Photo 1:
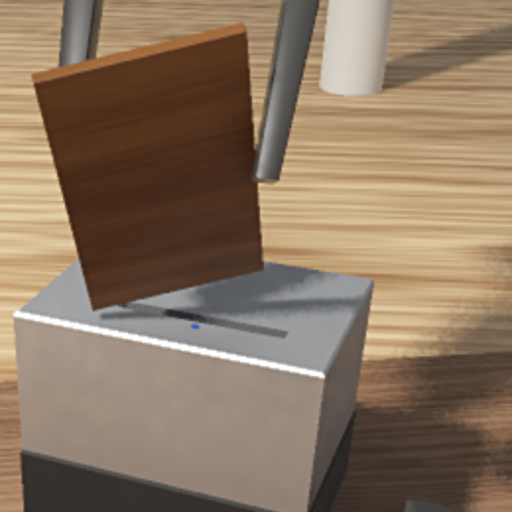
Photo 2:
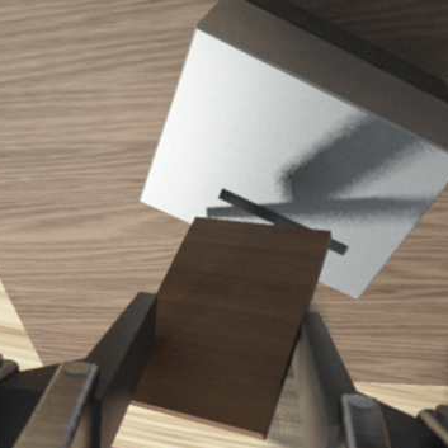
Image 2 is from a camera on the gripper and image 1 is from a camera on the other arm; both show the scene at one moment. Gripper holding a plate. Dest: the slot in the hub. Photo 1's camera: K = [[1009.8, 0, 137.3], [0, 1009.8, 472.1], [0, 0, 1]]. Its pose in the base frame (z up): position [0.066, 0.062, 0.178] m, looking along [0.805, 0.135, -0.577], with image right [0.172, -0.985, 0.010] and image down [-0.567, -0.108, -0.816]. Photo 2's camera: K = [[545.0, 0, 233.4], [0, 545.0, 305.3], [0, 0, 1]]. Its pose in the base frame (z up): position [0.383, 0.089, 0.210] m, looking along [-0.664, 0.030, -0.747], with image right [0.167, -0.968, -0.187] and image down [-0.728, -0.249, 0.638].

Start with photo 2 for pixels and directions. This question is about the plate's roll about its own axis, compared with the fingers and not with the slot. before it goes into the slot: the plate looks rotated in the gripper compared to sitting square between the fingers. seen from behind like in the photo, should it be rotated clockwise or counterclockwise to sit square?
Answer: clockwise
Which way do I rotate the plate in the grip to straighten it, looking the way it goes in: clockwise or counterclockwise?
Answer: clockwise
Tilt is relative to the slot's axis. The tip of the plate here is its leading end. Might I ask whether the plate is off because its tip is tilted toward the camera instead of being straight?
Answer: Yes
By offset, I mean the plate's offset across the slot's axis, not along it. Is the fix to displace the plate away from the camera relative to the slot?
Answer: Yes
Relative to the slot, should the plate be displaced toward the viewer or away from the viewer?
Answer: Away from the viewer
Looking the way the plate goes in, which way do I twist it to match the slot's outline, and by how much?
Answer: Clockwise, 31°
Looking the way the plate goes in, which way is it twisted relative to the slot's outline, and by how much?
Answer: Counterclockwise, 31°
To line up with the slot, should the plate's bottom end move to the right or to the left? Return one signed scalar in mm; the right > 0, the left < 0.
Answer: 6.6
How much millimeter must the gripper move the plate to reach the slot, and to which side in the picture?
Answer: 6.6 mm to the right
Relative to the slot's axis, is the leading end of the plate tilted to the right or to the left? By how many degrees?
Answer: 6° right
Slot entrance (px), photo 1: x=201, y=318
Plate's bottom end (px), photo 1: x=176, y=286
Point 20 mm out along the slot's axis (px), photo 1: x=205, y=242
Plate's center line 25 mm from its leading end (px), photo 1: x=163, y=204
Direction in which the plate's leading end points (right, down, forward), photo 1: [0.15, 0.59, 0.79]
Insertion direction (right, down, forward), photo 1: [-0.01, 0.82, 0.58]
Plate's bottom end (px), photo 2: x=260, y=226
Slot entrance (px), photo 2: x=284, y=222
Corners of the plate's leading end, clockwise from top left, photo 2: x=195, y=215, x=331, y=230, x=332, y=238, x=198, y=223
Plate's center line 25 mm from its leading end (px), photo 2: x=232, y=293
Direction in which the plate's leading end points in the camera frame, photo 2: [0.33, -0.81, 0.48]
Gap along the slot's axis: 7.5 mm
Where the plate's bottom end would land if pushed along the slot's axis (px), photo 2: x=264, y=213
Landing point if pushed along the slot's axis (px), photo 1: x=175, y=314
